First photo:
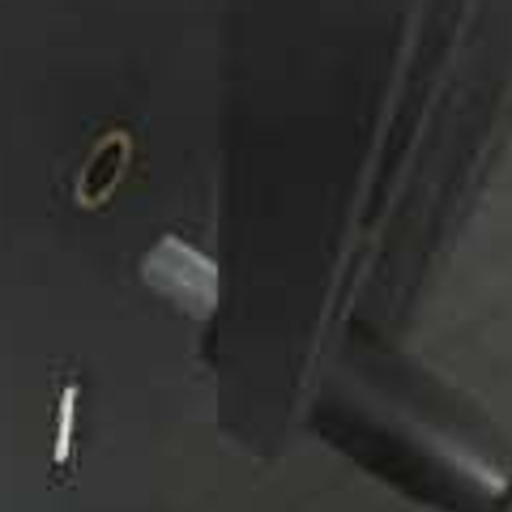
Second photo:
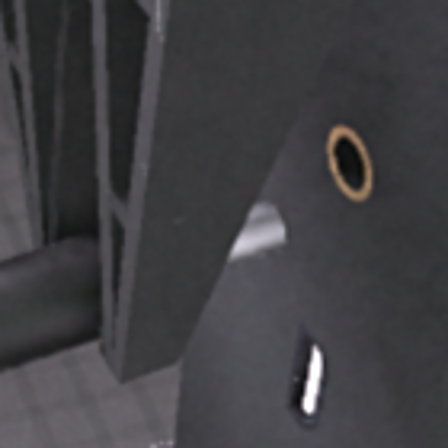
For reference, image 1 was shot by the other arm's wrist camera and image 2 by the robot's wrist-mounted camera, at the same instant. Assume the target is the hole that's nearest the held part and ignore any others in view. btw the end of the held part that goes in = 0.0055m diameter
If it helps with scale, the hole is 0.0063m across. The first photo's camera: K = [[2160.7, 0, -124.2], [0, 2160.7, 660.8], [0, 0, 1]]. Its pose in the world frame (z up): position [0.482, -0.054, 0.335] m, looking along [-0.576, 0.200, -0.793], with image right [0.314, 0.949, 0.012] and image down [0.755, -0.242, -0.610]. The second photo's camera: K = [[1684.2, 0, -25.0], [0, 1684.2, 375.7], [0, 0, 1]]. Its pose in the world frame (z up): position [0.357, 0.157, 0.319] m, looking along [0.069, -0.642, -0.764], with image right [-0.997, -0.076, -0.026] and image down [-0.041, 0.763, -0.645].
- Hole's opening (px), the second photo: (350, 163)
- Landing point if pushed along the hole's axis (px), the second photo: (338, 202)

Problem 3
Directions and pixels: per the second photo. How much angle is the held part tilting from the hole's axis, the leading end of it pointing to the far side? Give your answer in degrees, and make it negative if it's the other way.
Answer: -2.1
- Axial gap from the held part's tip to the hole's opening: 7.5 mm

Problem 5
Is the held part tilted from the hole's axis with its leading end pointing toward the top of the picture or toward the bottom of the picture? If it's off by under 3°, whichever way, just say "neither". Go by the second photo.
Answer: neither
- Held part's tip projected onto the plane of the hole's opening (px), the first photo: (93, 221)
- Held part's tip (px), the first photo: (151, 256)
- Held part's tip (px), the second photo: (279, 223)
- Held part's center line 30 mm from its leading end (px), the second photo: (24, 309)

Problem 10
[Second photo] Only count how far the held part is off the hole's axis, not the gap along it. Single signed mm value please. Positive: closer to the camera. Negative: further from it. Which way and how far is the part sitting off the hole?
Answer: -5.2

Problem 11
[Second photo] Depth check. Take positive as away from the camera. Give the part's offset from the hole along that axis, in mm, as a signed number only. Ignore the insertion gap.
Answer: +5.2
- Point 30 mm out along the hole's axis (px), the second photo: (98, 252)
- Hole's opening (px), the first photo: (103, 169)
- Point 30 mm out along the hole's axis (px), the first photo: (354, 316)
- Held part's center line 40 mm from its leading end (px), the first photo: (483, 474)
